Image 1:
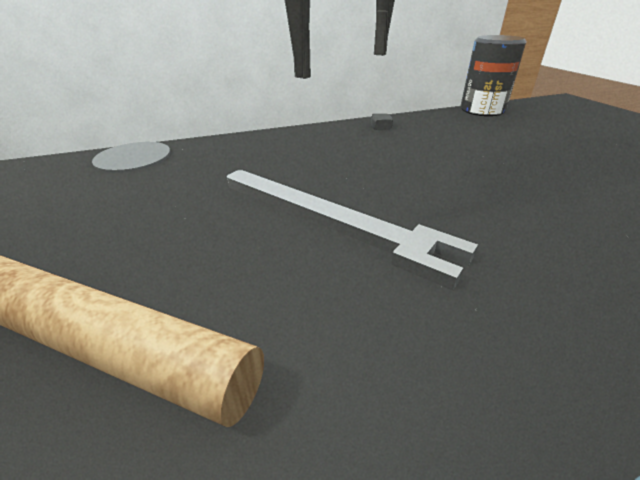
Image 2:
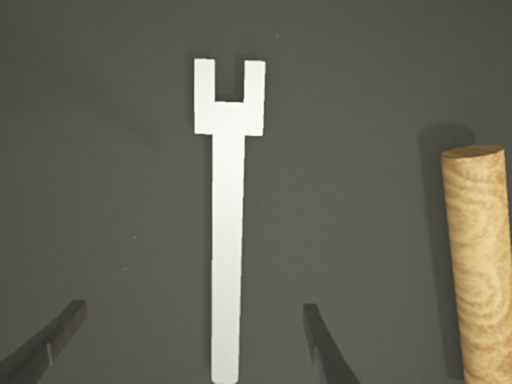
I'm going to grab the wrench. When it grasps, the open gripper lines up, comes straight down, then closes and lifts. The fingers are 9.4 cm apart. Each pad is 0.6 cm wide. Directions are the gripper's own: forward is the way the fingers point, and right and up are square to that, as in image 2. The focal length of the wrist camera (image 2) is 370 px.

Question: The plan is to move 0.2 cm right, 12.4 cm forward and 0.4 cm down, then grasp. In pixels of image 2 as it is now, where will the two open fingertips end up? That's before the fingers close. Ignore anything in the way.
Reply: (161, 225) and (283, 228)

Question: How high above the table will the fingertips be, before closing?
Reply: 0.9 cm

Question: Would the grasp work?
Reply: Yes

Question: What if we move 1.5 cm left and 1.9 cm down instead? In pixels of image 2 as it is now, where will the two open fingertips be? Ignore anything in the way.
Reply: (56, 346) and (266, 349)

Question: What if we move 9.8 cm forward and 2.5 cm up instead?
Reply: (146, 197) and (285, 200)

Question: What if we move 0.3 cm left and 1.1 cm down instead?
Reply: (82, 331) and (294, 334)

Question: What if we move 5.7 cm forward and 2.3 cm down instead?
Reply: (131, 292) and (288, 295)
